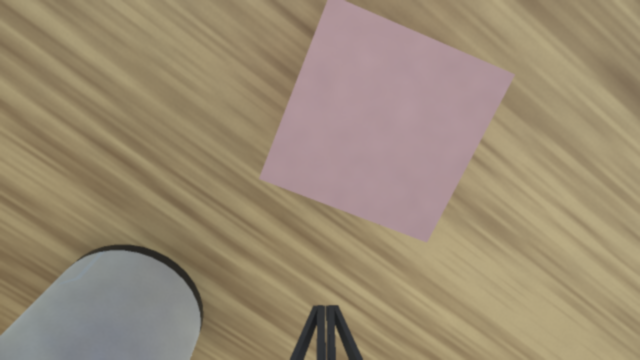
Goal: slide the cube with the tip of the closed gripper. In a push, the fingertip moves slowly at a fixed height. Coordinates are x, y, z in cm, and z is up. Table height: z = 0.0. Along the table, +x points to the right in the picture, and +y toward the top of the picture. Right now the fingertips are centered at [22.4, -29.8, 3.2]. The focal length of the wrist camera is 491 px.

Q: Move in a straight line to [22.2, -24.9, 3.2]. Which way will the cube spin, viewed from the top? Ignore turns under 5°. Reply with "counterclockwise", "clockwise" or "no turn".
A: clockwise
